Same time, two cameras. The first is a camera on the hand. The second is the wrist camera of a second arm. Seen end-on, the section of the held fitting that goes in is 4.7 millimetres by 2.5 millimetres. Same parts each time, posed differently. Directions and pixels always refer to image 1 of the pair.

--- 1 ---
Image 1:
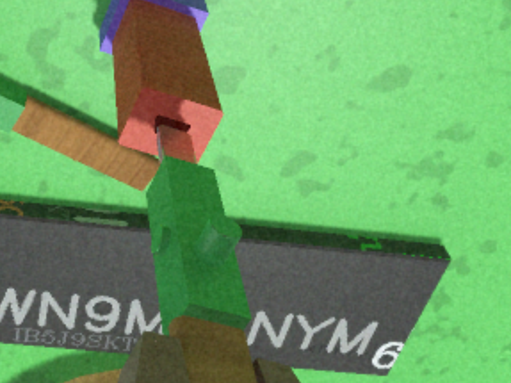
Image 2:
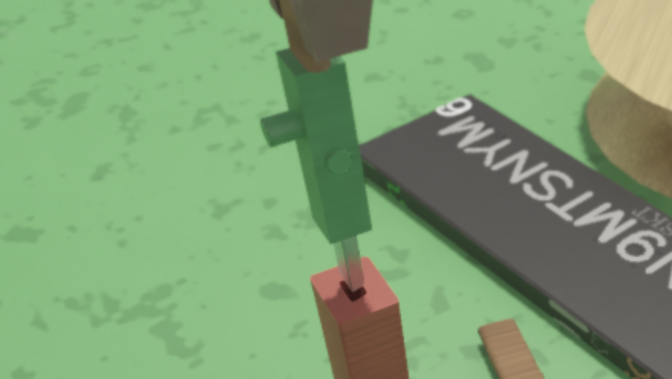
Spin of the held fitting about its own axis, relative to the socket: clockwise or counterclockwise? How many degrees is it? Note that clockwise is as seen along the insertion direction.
0°
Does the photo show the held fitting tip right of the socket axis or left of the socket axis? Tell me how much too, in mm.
left, 0.1 mm
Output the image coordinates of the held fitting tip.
x=171, y=134

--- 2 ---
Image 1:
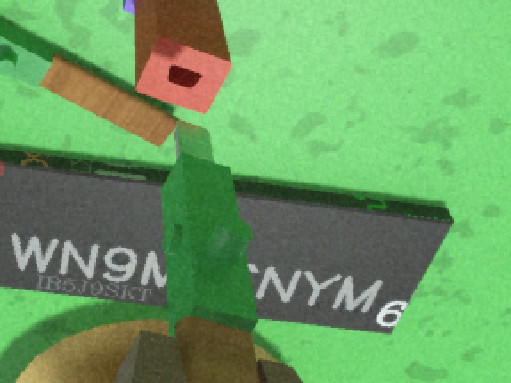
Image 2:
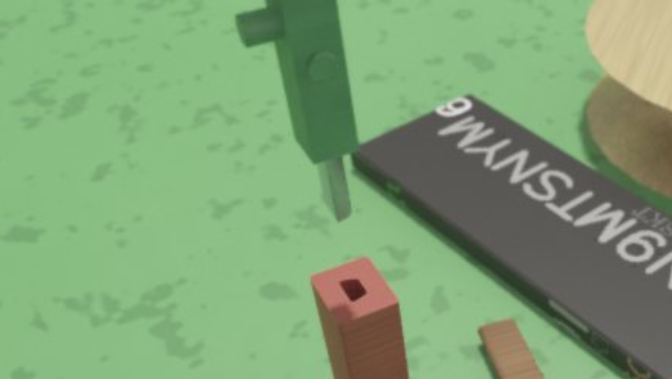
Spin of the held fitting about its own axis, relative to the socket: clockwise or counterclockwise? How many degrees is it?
0°
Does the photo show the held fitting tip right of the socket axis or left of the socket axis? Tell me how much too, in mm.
0.0 mm
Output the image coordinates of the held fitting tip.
x=189, y=129
